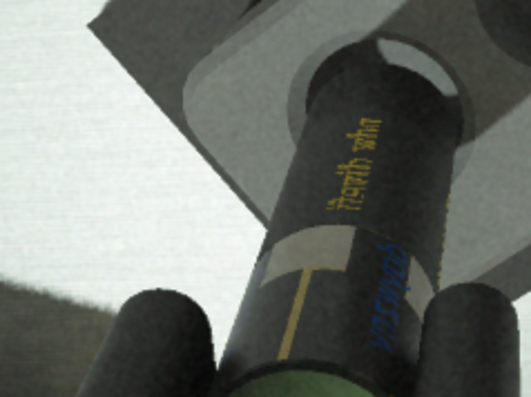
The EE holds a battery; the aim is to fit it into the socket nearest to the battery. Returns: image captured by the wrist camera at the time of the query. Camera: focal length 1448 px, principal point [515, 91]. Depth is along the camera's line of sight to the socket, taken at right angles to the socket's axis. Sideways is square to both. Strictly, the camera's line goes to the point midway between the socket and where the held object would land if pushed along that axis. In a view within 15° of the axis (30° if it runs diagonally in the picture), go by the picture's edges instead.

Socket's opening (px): [380, 120]
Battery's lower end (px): [382, 131]
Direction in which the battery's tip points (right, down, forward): [0.01, -0.38, 0.92]
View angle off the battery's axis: 25°
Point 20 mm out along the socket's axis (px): [338, 192]
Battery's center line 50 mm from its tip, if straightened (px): [254, 354]
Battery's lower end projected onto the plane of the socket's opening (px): [388, 120]

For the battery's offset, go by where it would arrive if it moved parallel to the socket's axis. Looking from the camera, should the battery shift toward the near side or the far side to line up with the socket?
Far side

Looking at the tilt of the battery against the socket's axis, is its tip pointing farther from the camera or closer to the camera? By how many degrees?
Farther, 4°

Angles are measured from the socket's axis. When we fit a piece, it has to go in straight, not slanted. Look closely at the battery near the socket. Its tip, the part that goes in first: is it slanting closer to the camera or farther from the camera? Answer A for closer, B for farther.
B

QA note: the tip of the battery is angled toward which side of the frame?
Left

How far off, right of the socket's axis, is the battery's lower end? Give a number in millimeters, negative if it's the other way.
0.8

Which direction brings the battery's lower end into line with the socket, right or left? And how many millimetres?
Left, 0.8 mm
